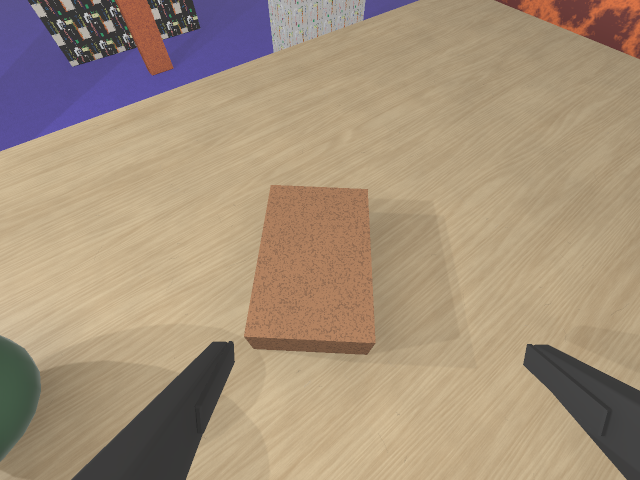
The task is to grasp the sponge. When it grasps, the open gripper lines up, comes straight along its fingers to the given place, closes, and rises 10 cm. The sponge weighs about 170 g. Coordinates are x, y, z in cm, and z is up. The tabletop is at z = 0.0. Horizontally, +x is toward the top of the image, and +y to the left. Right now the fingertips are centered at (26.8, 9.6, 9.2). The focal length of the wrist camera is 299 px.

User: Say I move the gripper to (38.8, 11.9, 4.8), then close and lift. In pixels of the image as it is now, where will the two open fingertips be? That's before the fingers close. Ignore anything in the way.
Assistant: (243, 171) and (383, 173)

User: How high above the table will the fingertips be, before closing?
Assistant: 4.8 cm

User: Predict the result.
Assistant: The fingers miss it, and close on air.
